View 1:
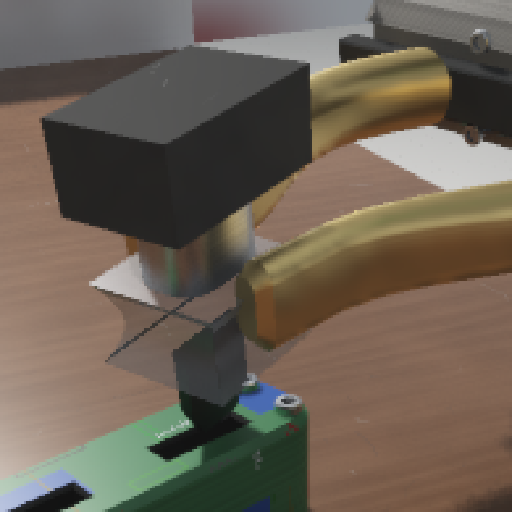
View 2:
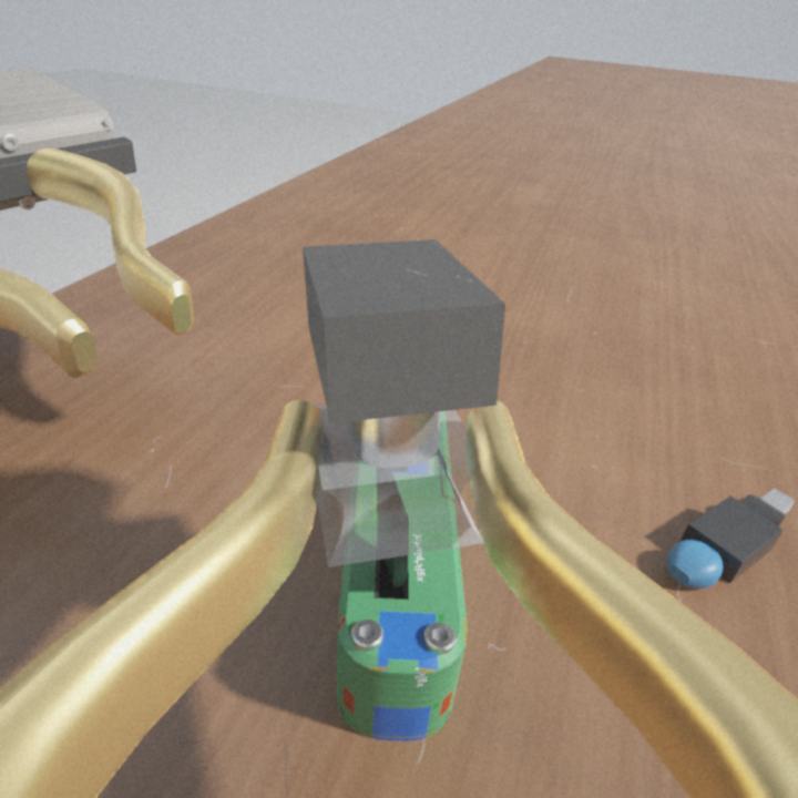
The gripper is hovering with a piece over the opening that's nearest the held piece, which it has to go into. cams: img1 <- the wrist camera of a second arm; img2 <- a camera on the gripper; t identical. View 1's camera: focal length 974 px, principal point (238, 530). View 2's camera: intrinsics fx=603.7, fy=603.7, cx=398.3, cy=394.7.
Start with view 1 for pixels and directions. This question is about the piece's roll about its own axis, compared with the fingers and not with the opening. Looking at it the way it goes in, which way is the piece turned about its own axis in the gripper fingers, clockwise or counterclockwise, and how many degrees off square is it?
12° counterclockwise
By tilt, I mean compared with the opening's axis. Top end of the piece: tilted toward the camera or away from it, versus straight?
Toward
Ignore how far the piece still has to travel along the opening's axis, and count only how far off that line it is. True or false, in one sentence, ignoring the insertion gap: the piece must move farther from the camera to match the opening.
False, it must not move farther from the camera.
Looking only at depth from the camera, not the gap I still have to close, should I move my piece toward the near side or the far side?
Toward the near side.
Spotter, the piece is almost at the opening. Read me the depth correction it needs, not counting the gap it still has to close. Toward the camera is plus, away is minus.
+3 mm
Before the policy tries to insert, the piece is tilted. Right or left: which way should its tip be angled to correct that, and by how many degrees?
Left, 3 degrees
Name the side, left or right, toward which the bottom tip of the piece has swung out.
right
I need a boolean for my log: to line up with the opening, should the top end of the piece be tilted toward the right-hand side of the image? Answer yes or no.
yes
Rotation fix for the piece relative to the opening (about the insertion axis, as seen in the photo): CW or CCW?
CW
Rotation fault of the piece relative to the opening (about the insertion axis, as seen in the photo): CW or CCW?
CCW
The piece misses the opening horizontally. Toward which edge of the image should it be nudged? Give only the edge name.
left
